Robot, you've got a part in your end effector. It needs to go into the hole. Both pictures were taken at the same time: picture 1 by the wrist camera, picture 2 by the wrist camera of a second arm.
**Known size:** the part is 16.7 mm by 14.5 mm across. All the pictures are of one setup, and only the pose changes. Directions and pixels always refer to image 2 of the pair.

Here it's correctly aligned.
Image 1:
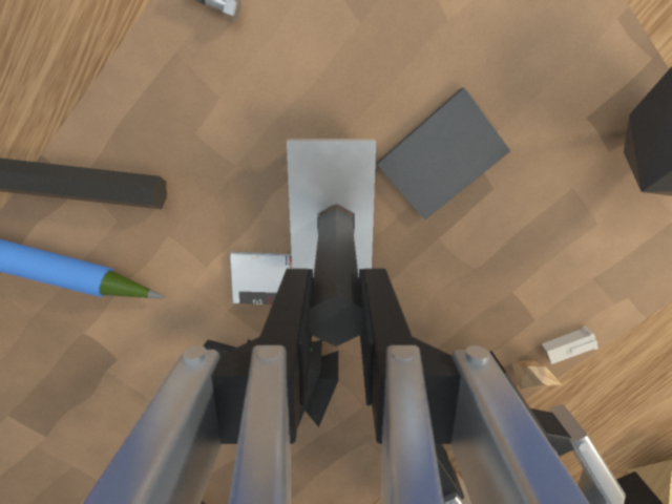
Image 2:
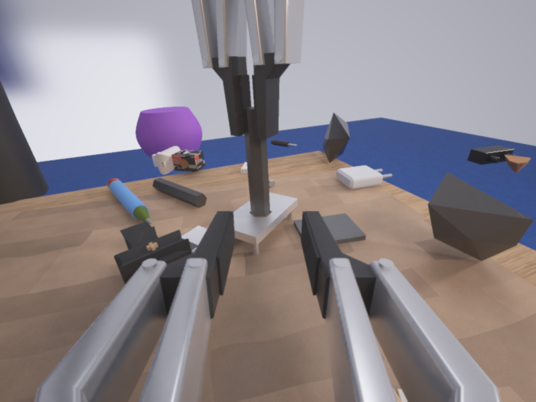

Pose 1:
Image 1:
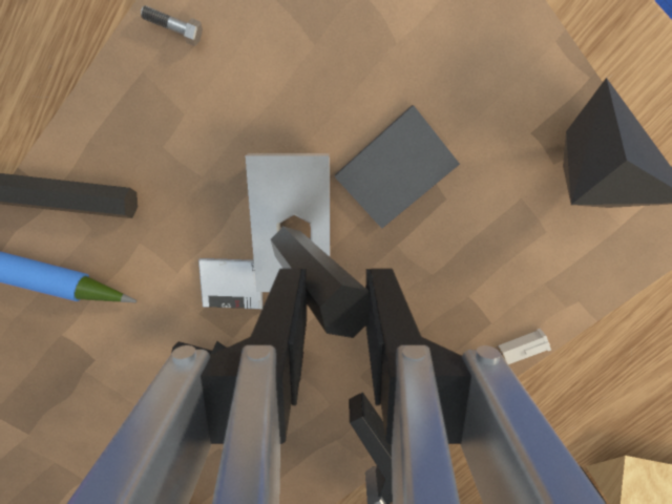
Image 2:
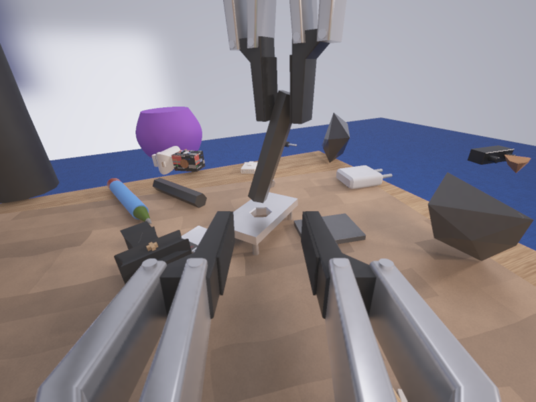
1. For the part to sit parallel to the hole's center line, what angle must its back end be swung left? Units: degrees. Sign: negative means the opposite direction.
+19
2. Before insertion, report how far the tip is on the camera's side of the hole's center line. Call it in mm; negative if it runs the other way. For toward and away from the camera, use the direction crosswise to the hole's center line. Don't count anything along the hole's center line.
-0.9
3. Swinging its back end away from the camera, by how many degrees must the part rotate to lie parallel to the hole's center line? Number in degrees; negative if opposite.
+4
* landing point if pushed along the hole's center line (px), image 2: (258, 211)
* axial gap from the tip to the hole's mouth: 13.6 mm

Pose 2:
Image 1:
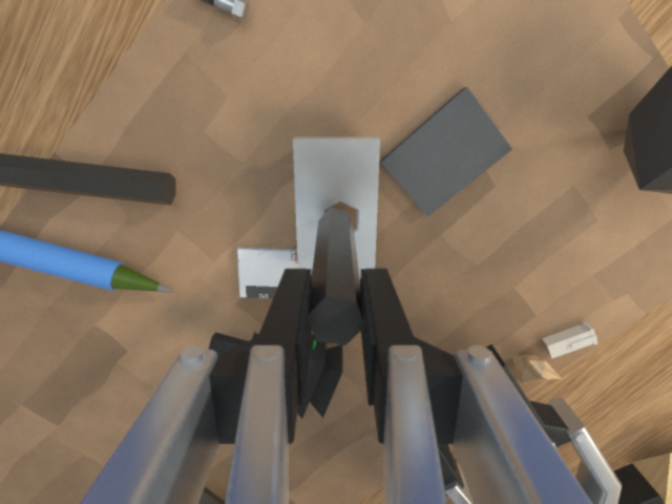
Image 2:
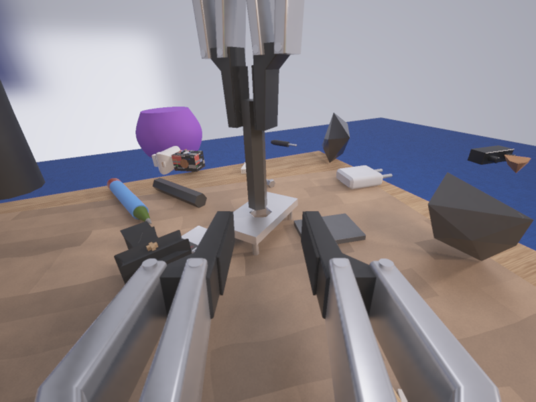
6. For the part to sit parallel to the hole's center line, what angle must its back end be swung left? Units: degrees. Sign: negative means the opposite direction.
+1
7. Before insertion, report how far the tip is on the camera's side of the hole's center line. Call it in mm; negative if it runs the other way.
-1.2
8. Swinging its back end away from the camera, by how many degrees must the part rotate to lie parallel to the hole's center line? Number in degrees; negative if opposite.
0
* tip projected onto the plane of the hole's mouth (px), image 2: (258, 211)
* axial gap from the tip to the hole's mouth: 5.6 mm

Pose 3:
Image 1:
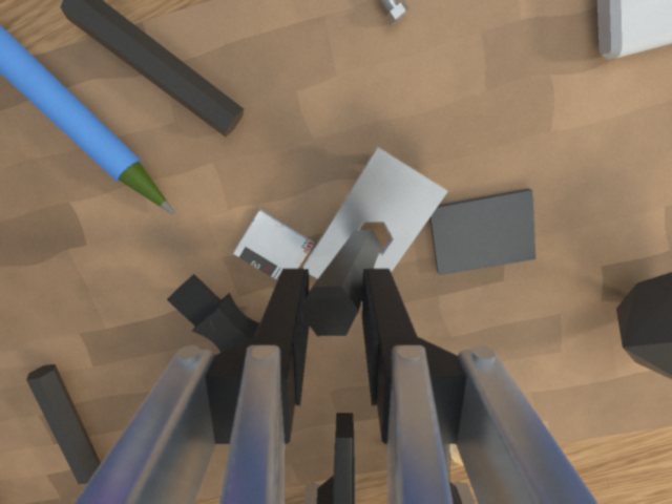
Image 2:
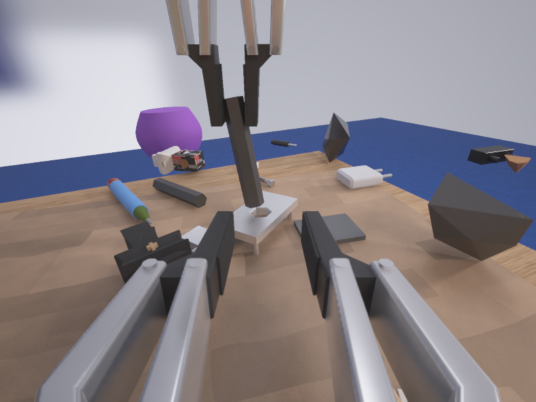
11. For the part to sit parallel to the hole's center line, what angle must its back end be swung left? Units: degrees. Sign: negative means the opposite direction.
-7
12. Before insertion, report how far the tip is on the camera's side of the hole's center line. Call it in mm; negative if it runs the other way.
+0.2
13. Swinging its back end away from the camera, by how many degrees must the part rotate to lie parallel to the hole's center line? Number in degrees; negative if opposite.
-7
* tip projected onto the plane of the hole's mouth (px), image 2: (255, 212)
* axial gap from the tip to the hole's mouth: 8.1 mm
